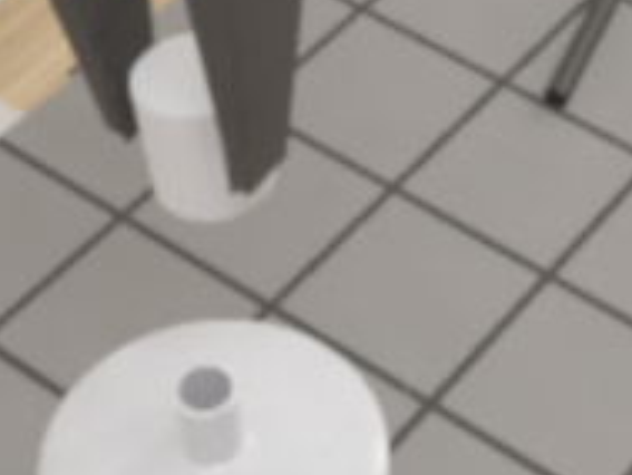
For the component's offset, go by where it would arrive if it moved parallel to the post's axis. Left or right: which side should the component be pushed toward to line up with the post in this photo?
left
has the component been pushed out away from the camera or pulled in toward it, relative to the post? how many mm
pushed out away from the camera, 6.0 mm
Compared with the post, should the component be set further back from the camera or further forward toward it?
Further forward
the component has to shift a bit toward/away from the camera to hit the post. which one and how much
toward, 6.0 mm
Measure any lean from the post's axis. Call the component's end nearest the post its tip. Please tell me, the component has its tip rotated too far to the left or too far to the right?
Too far to the right.
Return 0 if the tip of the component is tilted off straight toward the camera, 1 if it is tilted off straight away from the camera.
0
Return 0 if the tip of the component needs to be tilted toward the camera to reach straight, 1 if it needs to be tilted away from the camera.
1
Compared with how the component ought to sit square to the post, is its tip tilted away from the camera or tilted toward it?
Toward it
